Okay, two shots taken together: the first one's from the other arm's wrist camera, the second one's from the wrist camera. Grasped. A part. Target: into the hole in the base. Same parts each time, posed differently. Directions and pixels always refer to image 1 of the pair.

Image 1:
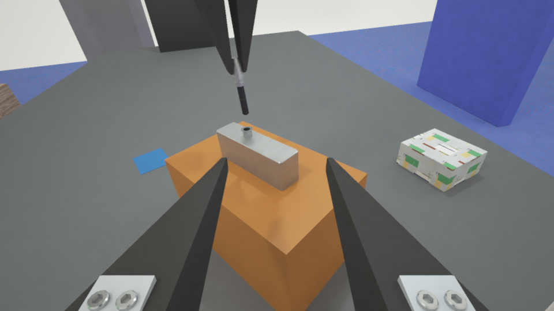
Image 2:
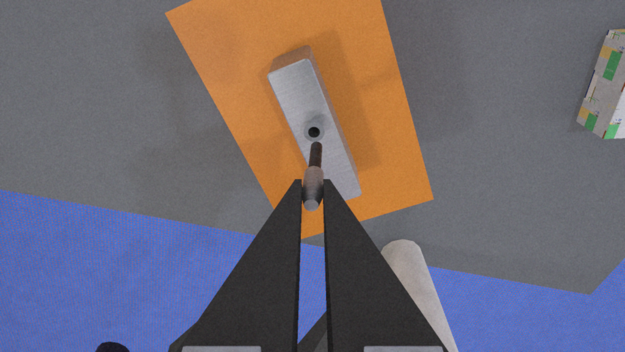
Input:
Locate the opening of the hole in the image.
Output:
(246, 129)
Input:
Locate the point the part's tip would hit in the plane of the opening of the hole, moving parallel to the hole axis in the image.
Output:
(248, 128)
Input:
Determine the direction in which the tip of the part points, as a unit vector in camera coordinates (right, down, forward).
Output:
[0.12, 0.80, 0.58]

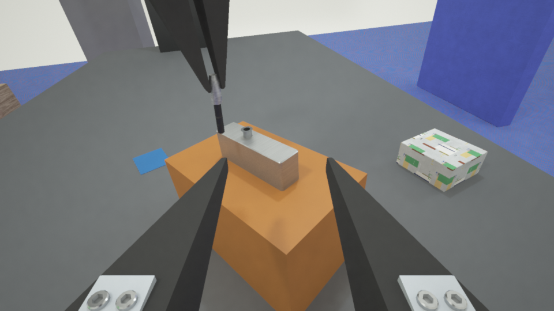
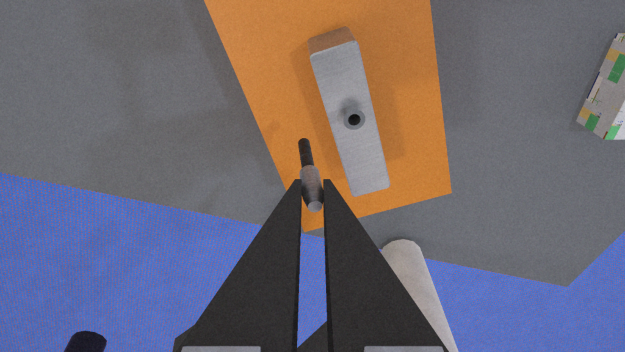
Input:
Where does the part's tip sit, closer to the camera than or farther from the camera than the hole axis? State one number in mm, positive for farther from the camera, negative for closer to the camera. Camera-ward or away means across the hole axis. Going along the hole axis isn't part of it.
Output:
-16.1
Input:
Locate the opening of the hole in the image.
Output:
(246, 129)
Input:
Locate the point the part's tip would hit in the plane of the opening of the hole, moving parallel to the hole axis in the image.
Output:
(223, 141)
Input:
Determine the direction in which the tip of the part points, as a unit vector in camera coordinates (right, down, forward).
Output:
[0.01, 0.83, 0.56]

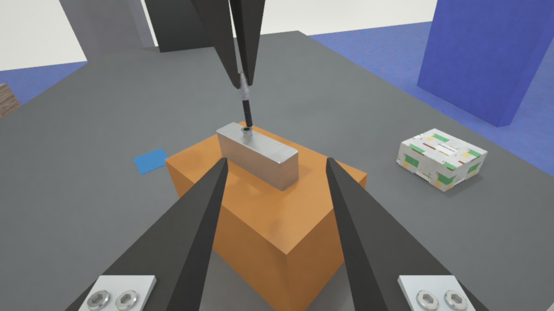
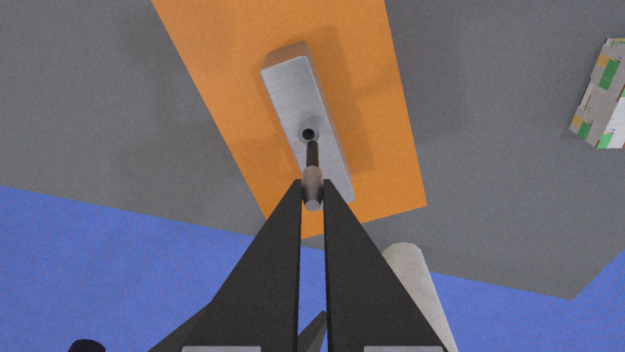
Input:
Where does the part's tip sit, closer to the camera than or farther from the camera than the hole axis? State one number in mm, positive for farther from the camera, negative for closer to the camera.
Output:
-3.2
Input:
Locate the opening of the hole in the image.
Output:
(246, 129)
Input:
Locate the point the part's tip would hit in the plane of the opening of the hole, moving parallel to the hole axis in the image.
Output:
(250, 130)
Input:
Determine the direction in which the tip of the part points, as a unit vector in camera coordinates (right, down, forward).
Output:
[0.08, 0.81, 0.57]

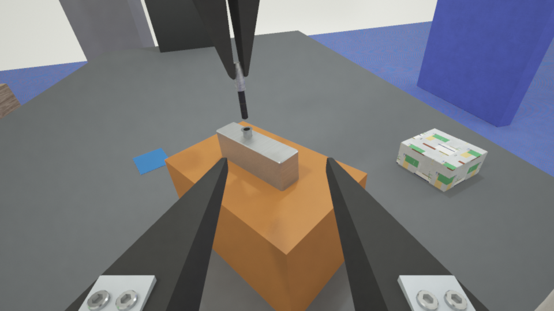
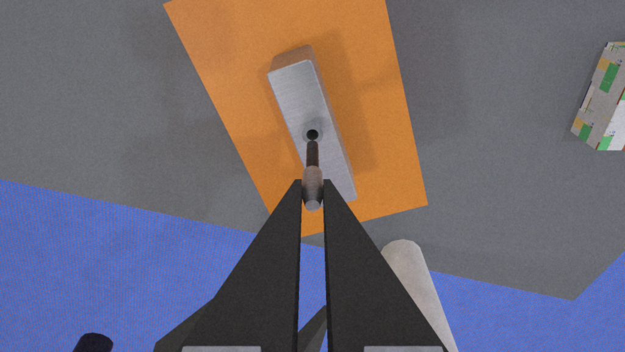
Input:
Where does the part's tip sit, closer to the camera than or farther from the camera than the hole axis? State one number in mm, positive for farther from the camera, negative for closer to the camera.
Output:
0.0
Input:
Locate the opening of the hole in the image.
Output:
(246, 129)
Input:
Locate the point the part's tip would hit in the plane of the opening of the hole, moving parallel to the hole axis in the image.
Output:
(246, 129)
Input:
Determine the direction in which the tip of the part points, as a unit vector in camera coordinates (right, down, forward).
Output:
[0.07, 0.82, 0.57]

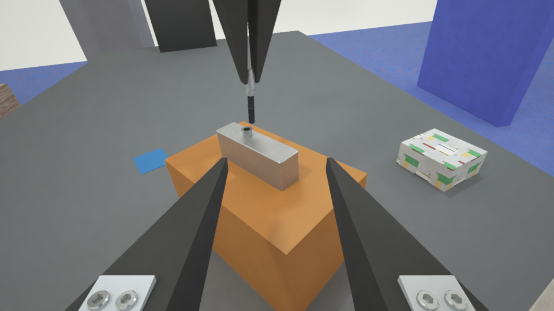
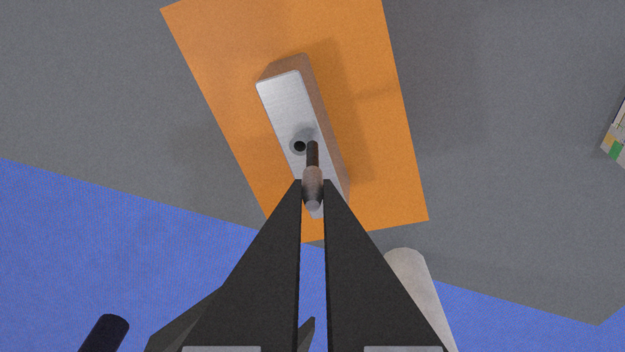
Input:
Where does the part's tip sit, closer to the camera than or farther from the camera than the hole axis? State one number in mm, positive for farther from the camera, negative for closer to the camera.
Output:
5.5
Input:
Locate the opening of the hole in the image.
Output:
(246, 129)
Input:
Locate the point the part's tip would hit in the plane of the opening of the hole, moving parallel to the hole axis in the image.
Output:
(252, 125)
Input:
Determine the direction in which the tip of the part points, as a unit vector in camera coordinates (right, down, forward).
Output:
[-0.01, 0.86, 0.52]

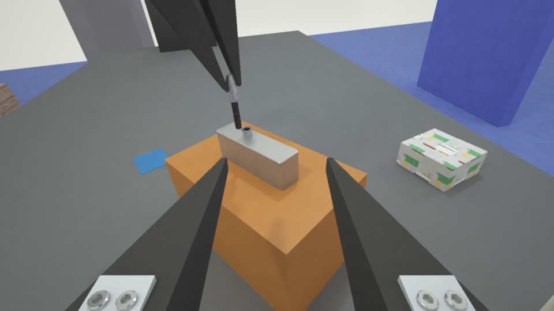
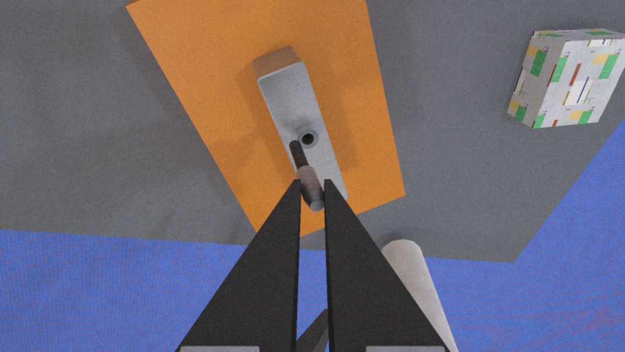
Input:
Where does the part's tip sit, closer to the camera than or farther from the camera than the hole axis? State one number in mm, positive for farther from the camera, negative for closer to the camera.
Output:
-2.8
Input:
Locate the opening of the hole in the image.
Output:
(246, 129)
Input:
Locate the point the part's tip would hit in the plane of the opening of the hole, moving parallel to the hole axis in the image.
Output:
(239, 131)
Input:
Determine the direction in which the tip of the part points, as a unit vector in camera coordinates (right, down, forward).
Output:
[0.07, 0.82, 0.57]
